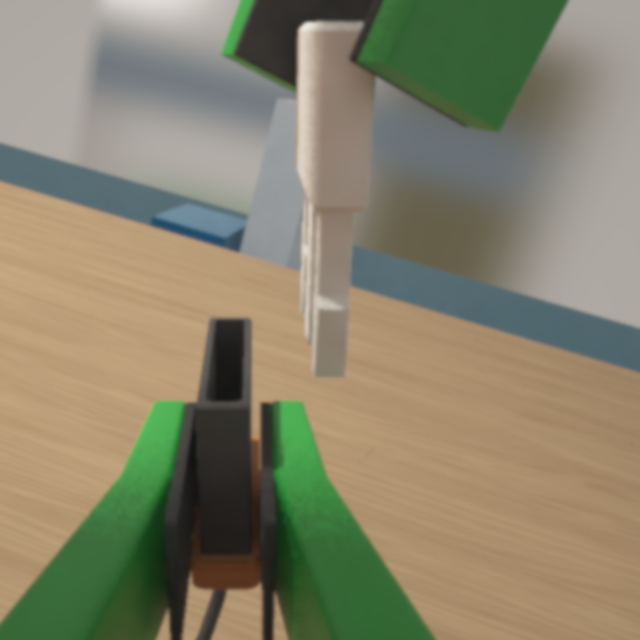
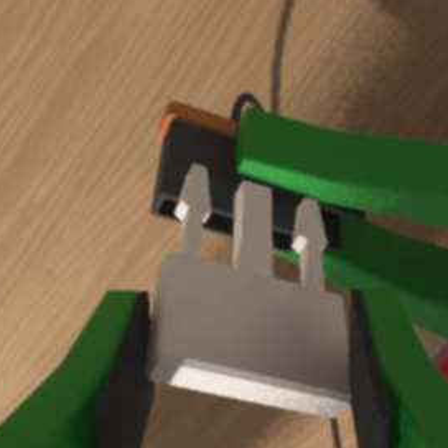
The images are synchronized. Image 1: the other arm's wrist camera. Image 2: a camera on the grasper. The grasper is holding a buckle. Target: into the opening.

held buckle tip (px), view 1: (320, 338)
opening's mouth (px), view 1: (227, 355)
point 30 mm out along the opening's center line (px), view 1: (225, 176)
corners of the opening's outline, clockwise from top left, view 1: (215, 319), (245, 319), (242, 401), (204, 401)
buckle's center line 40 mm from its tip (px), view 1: (330, 88)
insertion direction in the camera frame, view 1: [0.00, 0.94, 0.35]
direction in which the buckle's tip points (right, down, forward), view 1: [0.00, 0.93, 0.36]
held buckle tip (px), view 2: (253, 190)
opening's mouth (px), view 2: (228, 225)
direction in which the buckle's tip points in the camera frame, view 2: [-0.02, -0.68, 0.74]
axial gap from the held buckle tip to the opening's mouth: 3.0 mm
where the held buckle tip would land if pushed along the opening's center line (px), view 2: (253, 180)
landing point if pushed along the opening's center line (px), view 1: (320, 354)

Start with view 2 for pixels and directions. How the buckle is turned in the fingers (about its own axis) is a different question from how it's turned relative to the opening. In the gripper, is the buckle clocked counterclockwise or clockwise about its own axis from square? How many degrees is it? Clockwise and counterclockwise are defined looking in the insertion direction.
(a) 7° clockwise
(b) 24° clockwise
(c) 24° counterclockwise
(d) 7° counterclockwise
b

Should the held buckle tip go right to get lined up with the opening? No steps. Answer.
no

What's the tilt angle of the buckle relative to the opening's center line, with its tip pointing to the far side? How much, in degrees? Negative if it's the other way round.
0

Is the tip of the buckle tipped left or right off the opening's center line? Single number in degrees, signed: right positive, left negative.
-1

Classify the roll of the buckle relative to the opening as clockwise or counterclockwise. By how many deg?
0°

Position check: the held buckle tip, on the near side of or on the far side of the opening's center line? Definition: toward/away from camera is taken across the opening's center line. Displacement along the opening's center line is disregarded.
near side

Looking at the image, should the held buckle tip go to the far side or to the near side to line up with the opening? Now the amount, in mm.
far side, 14.7 mm
